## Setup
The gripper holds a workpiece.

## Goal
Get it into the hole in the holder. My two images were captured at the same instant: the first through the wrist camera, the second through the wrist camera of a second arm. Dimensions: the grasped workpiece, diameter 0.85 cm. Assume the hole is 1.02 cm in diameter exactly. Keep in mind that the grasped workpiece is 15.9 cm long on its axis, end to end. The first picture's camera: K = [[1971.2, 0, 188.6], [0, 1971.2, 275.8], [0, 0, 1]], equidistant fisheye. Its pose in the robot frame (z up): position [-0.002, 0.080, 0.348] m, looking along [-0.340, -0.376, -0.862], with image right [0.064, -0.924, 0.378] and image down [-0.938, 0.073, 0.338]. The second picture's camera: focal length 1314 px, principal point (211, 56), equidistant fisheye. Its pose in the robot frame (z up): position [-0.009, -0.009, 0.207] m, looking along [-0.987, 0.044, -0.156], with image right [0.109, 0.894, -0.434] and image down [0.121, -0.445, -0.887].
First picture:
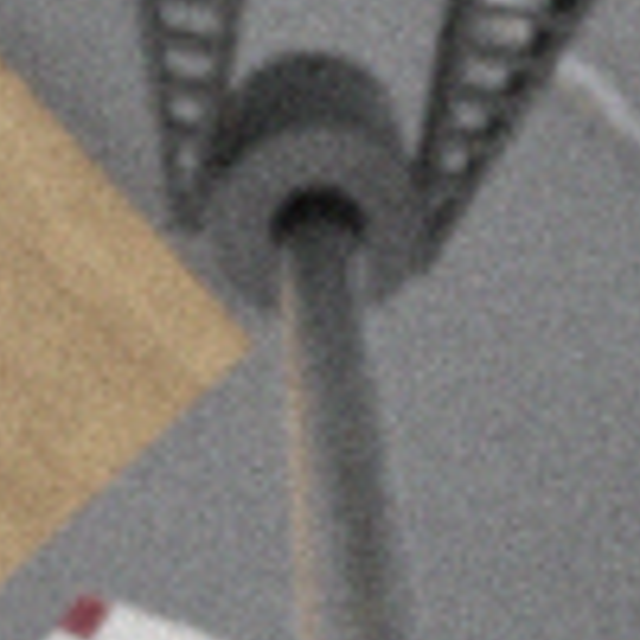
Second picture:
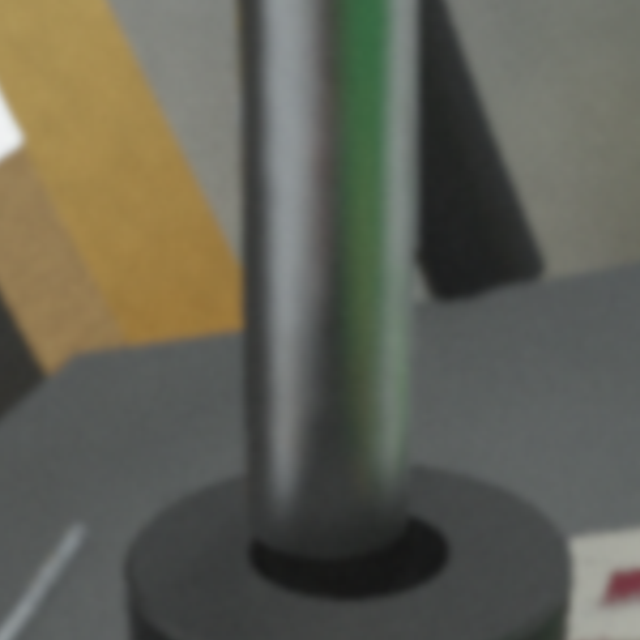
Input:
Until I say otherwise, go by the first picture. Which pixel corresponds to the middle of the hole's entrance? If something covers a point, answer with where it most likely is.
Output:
(317, 228)

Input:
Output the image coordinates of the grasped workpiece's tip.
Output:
(320, 259)

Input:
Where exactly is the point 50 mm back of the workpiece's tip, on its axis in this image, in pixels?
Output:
(341, 432)

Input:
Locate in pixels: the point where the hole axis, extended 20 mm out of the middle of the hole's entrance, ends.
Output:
(324, 294)

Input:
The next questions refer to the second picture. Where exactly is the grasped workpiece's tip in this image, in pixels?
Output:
(326, 516)

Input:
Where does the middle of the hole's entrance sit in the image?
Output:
(349, 550)

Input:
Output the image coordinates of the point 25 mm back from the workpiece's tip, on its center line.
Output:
(326, 45)

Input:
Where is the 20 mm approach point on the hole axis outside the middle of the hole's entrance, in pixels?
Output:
(348, 165)

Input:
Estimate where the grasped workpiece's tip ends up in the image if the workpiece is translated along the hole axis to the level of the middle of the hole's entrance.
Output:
(326, 522)

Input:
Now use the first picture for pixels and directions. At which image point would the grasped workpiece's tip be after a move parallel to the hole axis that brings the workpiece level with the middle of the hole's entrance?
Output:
(320, 258)

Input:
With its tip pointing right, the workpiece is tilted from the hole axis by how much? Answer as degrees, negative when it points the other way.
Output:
0

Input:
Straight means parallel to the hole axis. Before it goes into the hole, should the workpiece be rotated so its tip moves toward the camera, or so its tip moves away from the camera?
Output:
It should be rotated so its tip moves toward the camera.

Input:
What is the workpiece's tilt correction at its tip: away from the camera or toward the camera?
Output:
The tip needs 3° toward the camera.

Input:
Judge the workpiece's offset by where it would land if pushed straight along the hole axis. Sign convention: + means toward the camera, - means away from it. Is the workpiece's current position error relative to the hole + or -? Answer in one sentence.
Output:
The error is -.

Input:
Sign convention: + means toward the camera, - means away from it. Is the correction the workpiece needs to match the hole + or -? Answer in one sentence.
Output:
The correction is +.

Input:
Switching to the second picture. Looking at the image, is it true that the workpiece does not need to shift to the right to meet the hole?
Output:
No
